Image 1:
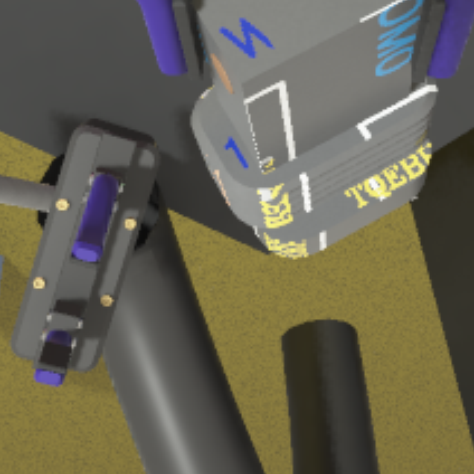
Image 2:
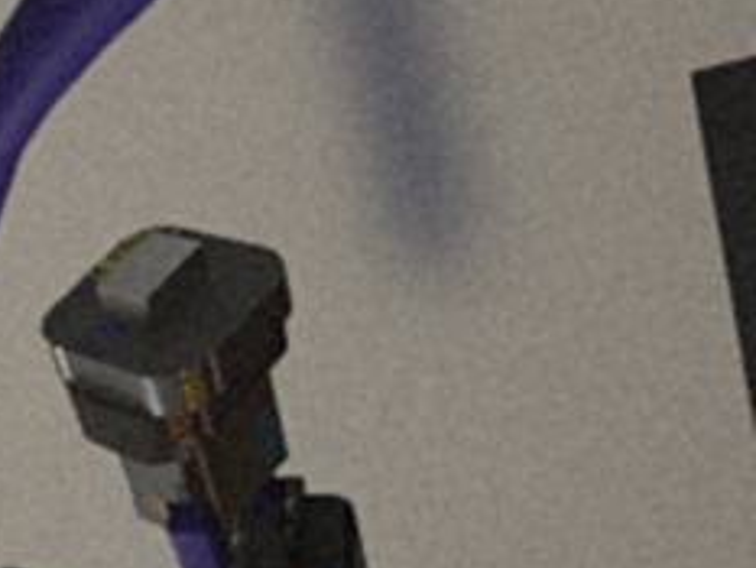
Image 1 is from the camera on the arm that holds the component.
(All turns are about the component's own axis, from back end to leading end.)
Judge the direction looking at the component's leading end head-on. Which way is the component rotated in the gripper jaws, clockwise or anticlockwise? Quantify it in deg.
30.4° clockwise
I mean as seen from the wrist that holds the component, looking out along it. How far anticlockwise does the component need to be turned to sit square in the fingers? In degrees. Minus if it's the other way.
-30.4
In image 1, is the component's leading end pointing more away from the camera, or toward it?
Away
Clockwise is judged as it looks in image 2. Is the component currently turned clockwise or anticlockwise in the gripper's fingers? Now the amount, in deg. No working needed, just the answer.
30.4° clockwise
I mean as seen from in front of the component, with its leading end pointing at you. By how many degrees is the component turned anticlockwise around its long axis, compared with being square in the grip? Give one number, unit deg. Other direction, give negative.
-30.4
